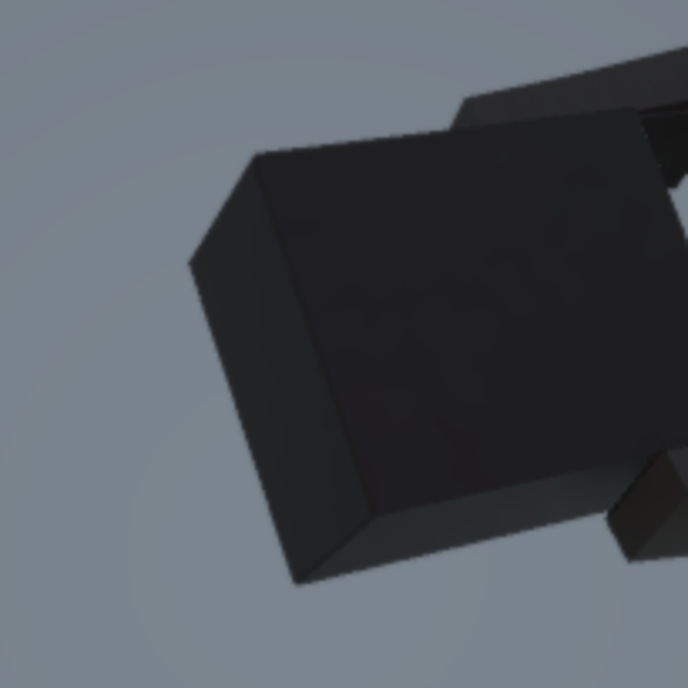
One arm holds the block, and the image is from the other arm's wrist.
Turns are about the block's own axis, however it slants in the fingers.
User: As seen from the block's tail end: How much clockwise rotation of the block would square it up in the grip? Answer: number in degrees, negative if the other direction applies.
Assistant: 13

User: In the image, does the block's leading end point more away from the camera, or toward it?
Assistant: Toward

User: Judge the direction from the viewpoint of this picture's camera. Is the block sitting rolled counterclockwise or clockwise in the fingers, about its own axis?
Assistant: Clockwise
